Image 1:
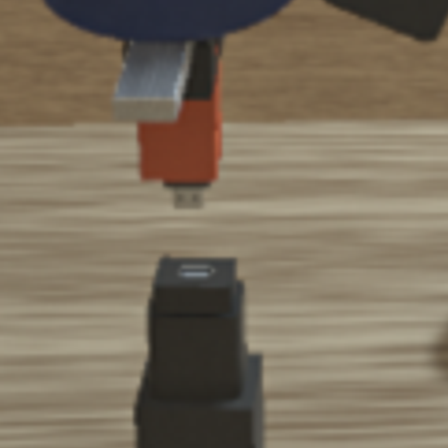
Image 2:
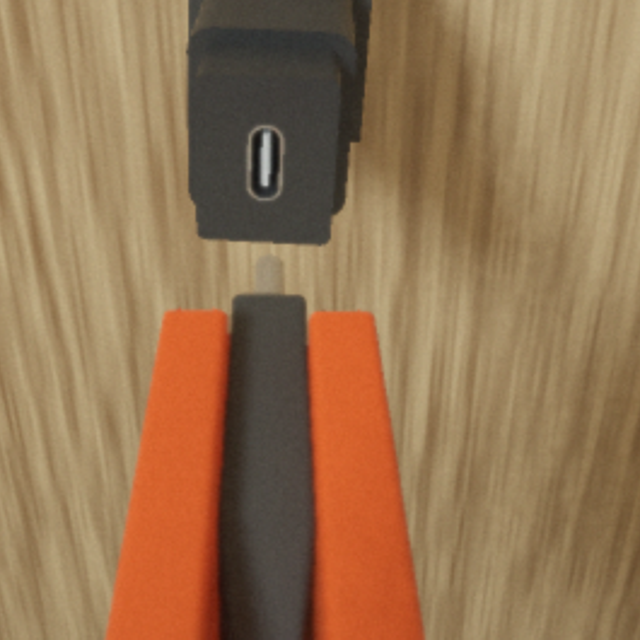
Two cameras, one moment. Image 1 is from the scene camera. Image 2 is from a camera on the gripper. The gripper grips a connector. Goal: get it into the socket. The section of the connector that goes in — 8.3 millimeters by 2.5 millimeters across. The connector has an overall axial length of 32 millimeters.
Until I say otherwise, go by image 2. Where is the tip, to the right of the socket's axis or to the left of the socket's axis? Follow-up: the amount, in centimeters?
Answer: 0.2 cm right

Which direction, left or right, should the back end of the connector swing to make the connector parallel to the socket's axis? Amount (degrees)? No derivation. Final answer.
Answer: 3 deg left

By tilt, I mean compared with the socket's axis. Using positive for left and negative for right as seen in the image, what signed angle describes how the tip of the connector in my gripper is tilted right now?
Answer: 3°
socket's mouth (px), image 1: [194, 271]
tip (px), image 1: [188, 206]
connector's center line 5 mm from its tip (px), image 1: [188, 190]
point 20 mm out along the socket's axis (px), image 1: [192, 203]
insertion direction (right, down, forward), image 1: [0.00, 0.95, 0.31]
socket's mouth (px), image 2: [265, 163]
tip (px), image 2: [269, 291]
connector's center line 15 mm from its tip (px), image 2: [267, 433]
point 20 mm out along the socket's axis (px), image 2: [252, 285]
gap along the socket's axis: 2.0 cm
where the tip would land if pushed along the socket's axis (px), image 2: [278, 169]
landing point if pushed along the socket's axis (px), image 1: [191, 274]

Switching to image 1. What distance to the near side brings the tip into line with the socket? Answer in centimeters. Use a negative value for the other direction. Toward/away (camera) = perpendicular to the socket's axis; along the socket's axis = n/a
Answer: -0.1

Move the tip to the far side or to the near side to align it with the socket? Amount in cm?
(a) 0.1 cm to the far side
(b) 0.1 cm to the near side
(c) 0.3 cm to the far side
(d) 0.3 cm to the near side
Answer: a
